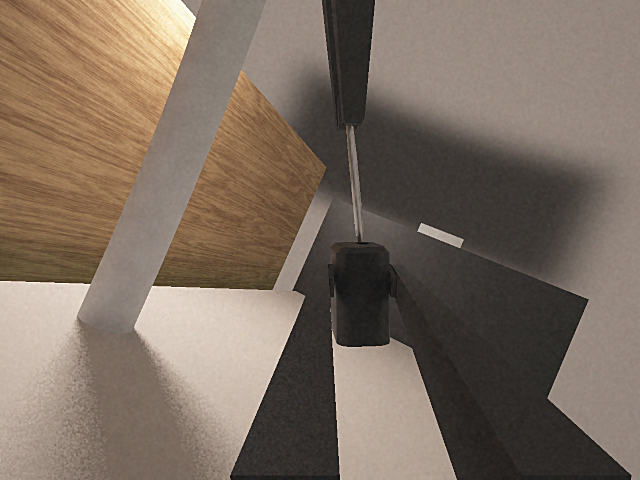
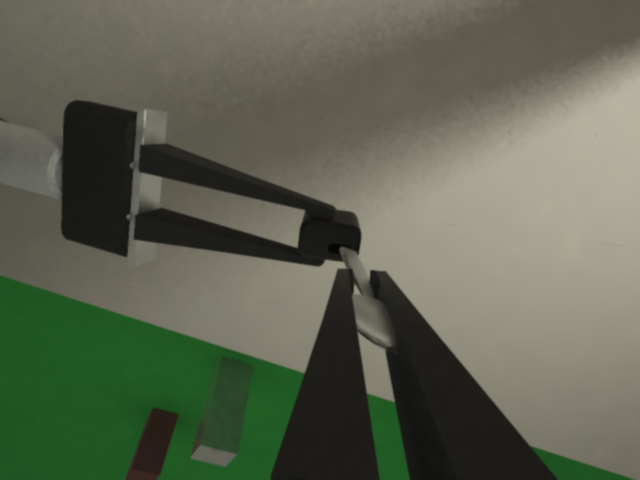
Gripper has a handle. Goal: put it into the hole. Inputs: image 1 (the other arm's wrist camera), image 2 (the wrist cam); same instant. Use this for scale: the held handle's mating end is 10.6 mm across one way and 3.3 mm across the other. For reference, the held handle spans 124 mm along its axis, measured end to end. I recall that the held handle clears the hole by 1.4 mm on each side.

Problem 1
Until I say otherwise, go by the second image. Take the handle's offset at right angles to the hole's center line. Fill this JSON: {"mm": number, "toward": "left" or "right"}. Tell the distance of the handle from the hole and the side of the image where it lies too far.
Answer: {"mm": 5, "toward": "right"}
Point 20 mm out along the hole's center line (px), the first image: [362, 200]
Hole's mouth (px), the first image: [362, 243]
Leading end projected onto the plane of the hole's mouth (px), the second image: [347, 250]

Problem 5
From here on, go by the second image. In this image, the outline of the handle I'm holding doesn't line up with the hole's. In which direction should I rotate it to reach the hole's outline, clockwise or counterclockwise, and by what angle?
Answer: Counterclockwise, 15°.

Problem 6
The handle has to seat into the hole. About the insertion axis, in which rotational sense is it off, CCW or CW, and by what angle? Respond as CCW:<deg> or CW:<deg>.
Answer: CW:15

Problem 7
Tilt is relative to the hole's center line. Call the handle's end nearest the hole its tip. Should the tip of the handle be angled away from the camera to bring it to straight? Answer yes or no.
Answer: no

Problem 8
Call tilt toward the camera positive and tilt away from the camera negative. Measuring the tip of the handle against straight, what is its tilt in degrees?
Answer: -4°
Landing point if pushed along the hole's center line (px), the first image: [360, 242]
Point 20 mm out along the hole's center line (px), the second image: [339, 260]
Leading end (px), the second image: [347, 250]
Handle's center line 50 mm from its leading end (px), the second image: [358, 275]

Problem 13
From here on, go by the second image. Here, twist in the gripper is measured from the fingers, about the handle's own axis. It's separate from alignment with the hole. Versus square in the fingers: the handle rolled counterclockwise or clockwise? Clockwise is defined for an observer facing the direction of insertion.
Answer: Clockwise
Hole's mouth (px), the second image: [339, 249]

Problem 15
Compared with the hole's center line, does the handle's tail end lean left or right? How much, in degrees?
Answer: Right, 4°

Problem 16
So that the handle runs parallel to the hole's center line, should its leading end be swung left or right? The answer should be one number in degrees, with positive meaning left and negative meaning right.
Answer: -4

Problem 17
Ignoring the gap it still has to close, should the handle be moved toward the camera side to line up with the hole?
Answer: Yes
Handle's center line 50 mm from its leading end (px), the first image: [350, 137]
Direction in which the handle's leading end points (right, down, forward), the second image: [-0.04, -0.19, 0.98]
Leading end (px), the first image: [360, 241]

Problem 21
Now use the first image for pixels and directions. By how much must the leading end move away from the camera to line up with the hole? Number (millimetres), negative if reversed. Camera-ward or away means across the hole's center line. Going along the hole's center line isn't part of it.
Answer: -5

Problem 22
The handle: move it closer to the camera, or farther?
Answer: Closer
